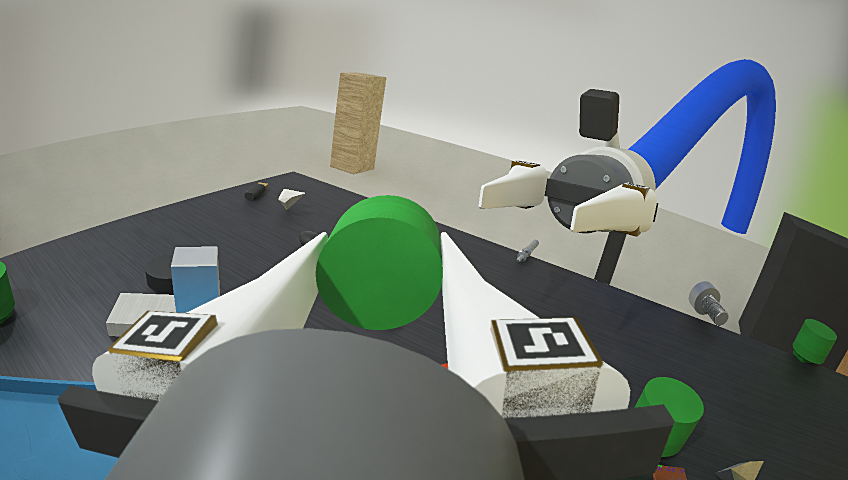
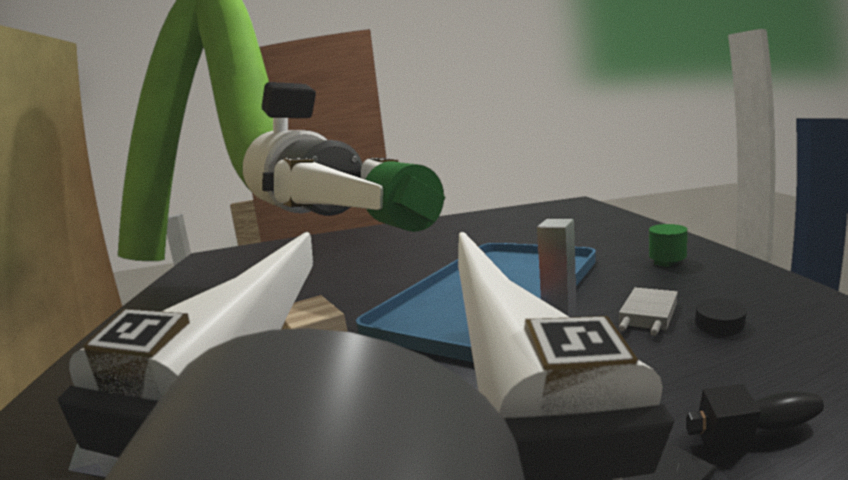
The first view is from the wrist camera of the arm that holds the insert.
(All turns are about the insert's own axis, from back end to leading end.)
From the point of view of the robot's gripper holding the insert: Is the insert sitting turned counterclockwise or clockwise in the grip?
Counterclockwise

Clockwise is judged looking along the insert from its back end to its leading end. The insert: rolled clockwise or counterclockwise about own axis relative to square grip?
Counterclockwise

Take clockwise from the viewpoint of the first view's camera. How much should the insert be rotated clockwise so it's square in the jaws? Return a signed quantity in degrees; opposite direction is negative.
+26

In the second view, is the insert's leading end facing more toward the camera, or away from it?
Toward
